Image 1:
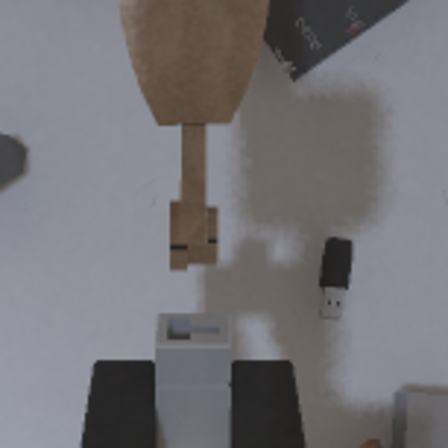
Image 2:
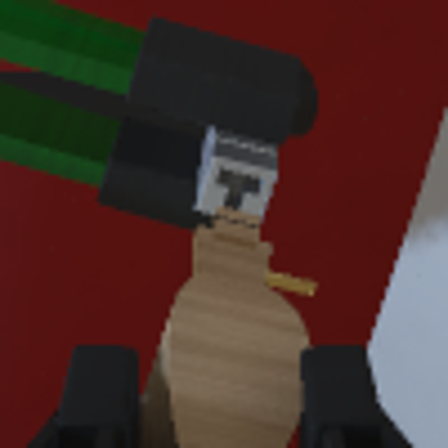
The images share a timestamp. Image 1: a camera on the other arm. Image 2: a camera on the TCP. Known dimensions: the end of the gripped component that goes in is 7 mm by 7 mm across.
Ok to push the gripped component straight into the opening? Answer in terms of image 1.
Yes. It's lined up and straight, so push it straight in.
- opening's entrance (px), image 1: [193, 328]
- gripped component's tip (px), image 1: [193, 262]
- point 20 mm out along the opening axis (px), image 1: [193, 205]
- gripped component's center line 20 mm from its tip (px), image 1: [193, 129]
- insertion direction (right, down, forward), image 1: [0.00, 0.87, 0.49]
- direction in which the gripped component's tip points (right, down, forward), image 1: [0.00, 0.87, 0.49]
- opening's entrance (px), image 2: [236, 192]
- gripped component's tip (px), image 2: [232, 226]
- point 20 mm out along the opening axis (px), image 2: [231, 256]
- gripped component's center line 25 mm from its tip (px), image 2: [226, 315]
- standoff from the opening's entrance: 11 mm
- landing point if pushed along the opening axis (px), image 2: [235, 192]
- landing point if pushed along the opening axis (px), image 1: [193, 328]
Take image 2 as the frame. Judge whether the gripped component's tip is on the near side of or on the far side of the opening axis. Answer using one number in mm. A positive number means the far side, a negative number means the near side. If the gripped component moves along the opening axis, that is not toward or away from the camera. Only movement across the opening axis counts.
0
